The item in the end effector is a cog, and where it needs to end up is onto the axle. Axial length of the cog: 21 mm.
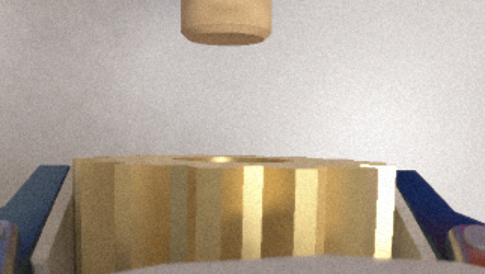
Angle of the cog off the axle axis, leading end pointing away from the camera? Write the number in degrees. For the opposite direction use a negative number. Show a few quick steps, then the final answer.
Leading end at (233, 159)
10 mm back along its center line: (232, 230)
If it were straight, that would be at (232, 230)
The difference has a component of 0.0 px towards the camera
At about 1.2 px/mm, that's 0.0 / 1.2 = 0.0 mm
Its back end leans asin(0.0 / 10) = 0° that way
Answer: 0
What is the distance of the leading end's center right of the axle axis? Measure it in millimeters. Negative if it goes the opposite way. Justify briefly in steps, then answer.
Leading end at (233, 159), axle at (226, 39)
Gap along the axis ≈ 17.6 mm
Pushed straight on, it lands at (235, 35)
Its miss has a component of 9.0 px right
Scale that way ≈ 6.95 px/mm
Offset = 9.0 / 6.95 = 1.3 mm
Answer: 1.3
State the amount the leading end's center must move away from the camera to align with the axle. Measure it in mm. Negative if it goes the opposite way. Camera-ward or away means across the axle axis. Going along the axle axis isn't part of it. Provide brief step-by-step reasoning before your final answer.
Leading end at (233, 159), axle at (226, 39)
Gap along the axis ≈ 17.6 mm
Pushed straight on, it lands at (235, 35)
Its miss has a component of 4.3 px towards the camera
Scale that way ≈ 1.25 px/mm
Offset = 4.3 / 1.25 = 3.4 mm
Answer: 3.4
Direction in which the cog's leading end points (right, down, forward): [0.01, -1.00, -0.09]
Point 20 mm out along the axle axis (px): (224, 175)
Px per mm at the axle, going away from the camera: 1.2
